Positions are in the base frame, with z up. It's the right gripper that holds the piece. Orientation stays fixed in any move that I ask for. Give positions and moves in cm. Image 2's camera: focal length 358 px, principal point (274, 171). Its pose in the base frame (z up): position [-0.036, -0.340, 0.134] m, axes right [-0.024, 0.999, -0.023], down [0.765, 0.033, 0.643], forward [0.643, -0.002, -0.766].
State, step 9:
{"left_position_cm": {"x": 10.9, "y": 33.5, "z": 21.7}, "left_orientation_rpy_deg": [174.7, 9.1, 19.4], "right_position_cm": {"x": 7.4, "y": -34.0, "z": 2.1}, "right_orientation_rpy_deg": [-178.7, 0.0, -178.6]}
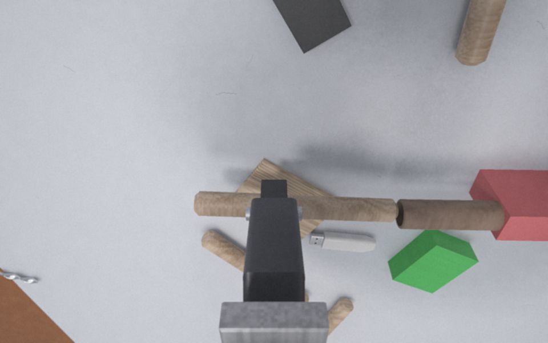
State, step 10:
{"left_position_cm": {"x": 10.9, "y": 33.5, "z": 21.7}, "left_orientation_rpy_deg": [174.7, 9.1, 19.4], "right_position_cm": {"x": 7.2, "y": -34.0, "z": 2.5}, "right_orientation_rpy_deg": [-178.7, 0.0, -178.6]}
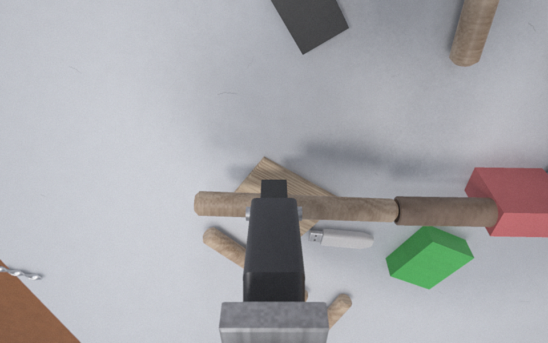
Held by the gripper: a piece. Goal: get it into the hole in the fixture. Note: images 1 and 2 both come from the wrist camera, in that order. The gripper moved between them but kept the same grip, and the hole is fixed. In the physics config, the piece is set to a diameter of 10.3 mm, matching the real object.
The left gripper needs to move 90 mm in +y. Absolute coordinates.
{"x": 10.9, "y": 42.5, "z": 21.7}

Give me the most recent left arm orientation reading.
[174.7, 9.1, 19.4]
